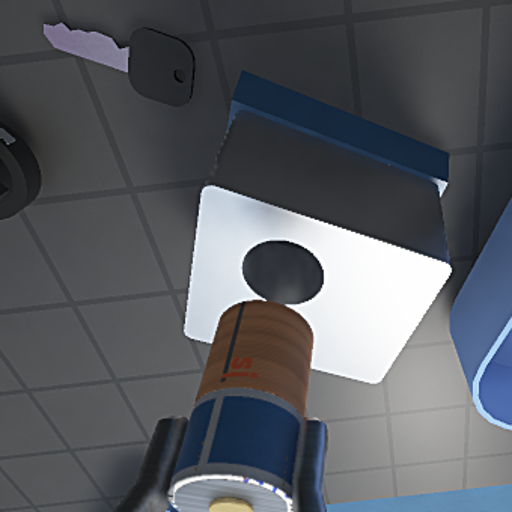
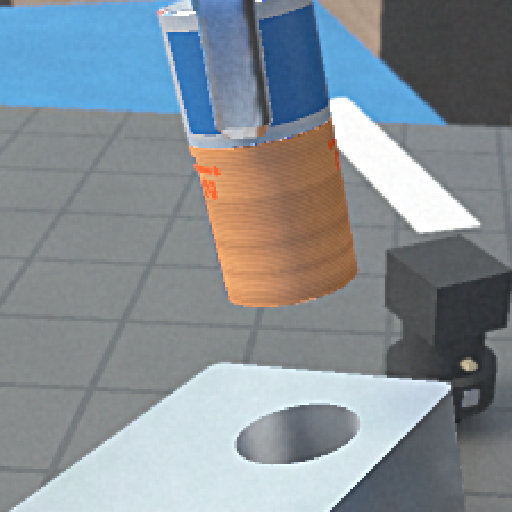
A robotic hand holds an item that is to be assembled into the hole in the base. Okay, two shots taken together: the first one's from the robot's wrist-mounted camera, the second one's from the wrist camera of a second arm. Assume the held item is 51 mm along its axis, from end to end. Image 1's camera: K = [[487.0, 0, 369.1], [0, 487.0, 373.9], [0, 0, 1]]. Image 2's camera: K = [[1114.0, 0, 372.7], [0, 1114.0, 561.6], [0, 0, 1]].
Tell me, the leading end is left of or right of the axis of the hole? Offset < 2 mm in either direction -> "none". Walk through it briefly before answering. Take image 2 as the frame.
Leading end at (291, 282), hole at (297, 433)
Gap along the axis ≈ 32.1 mm
Pushed straight in, it lands at (322, 431)
Its miss has a component of 24.1 px right
Scale that way ≈ 4.81 px/mm
Offset = 24.1 / 4.81 = 5.0 mm
So: Right
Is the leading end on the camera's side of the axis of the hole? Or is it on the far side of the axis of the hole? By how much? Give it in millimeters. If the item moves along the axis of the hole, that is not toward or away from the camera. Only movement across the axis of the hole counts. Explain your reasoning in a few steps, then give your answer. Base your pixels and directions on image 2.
Image 2: leading end at (291, 282), hole at (297, 433)
Image 1: leading end at (266, 334), hole at (283, 274)
Let g be the gap along the axis, d the offset away from image 2's camera, and s the offset to the right in image 2
s ≈ 5.0 mm
In image 2 it looks 28.3 mm out along the axis: 0.9 g + 0.43 d - 0.01 s = 28.3
In image 1 it looks -1.4 mm across the axis (right is positive): -0.84 d - 0.54 s = -1.4
Solving: g = 32.2 mm, d = -1.5 mm
So: 1.5 mm to the camera's side
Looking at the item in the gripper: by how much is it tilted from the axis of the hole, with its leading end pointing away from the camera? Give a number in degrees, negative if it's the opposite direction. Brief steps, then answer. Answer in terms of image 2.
If it were straight, the item would be seen about 72° from end-on
It's seen about 72° from end-on
Its tail end leans 72 - 72 = 0°
So: 0
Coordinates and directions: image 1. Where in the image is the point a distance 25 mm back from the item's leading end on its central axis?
(251, 408)
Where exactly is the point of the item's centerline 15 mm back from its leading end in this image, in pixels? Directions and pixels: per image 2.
(275, 204)
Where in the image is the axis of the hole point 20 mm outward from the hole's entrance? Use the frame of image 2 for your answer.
(278, 343)
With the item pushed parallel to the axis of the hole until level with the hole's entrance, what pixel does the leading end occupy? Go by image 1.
(281, 261)
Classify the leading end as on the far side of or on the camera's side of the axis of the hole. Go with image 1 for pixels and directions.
Camera's side
